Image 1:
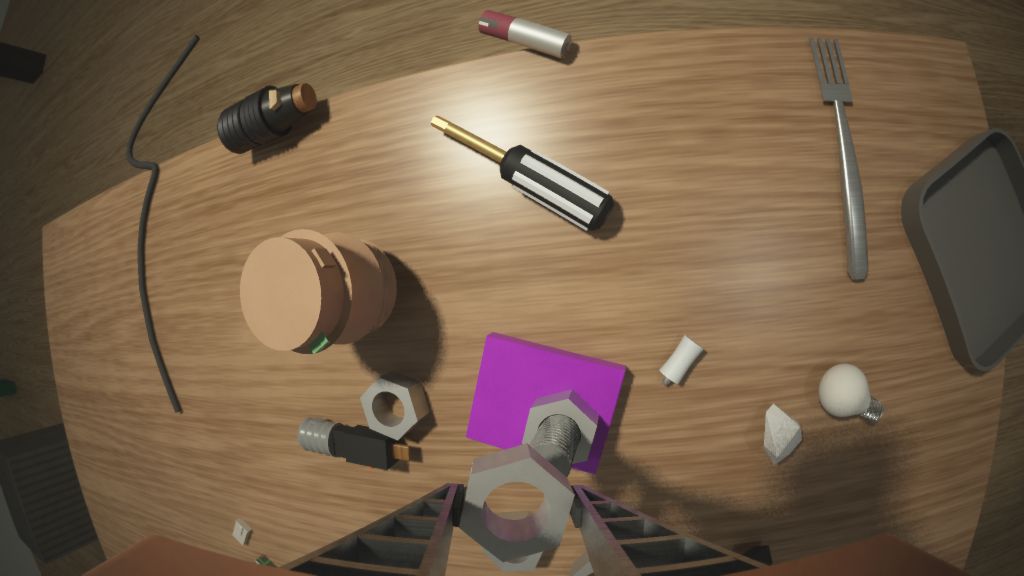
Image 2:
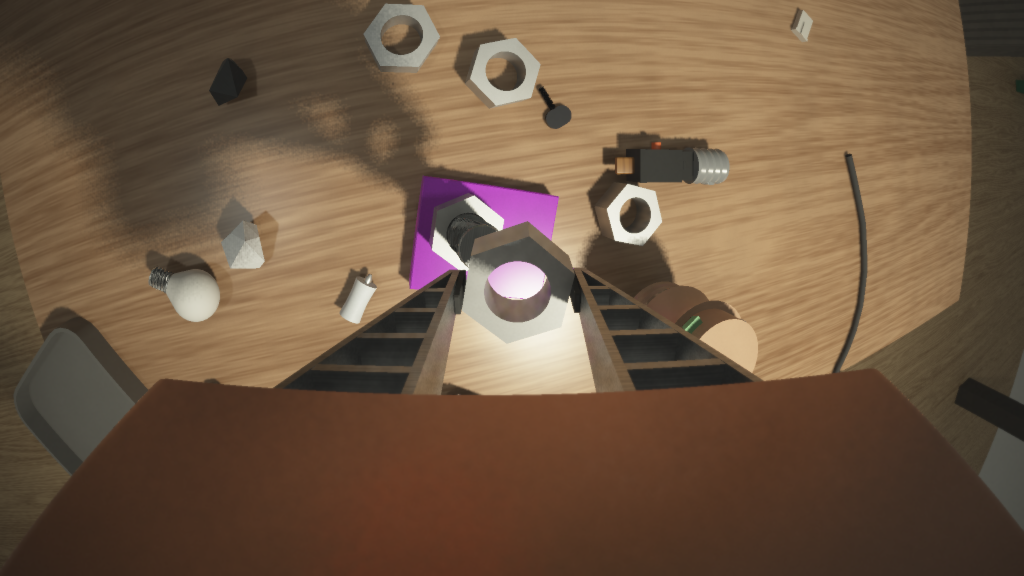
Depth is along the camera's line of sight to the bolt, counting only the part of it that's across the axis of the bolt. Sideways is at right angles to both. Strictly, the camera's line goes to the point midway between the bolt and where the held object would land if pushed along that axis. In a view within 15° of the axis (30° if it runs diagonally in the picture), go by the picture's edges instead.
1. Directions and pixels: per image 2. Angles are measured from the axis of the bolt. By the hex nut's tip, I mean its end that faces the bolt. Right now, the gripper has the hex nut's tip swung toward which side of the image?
Right

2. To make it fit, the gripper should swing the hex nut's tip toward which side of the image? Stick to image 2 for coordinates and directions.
Left

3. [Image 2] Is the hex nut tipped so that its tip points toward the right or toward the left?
Its tip points toward the right.

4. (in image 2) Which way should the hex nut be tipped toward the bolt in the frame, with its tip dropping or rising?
dropping

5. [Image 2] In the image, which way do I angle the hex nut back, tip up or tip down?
Tip down

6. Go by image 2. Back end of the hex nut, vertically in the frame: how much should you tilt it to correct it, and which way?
8°, up

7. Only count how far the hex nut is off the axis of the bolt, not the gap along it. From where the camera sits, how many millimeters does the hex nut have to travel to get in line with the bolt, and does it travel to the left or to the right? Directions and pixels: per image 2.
5.9 mm, to the left

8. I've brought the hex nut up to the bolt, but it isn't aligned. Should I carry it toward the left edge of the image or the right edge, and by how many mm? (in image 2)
The left edge, 5.9 mm

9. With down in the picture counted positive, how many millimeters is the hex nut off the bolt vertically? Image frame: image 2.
2.4 mm

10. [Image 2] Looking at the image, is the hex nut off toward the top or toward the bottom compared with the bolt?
It's off toward the bottom of the image.
